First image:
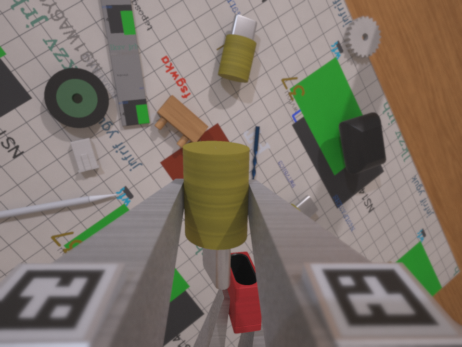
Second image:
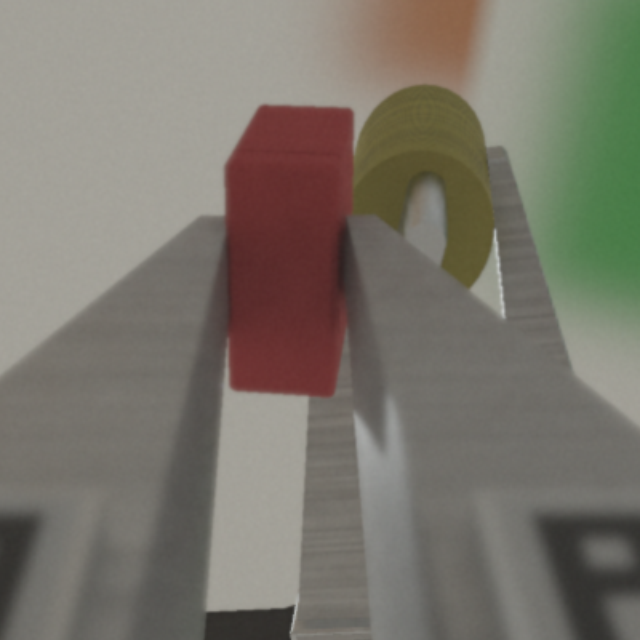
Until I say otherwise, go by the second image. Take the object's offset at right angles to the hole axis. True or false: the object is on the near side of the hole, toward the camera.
False
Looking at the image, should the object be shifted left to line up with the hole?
Yes
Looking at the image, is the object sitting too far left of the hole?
No
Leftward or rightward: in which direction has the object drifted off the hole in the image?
Rightward
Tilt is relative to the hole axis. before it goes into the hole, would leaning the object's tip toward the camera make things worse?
no
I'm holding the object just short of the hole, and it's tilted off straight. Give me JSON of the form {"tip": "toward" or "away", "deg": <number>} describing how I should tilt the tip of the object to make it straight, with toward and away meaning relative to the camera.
{"tip": "toward", "deg": 3}
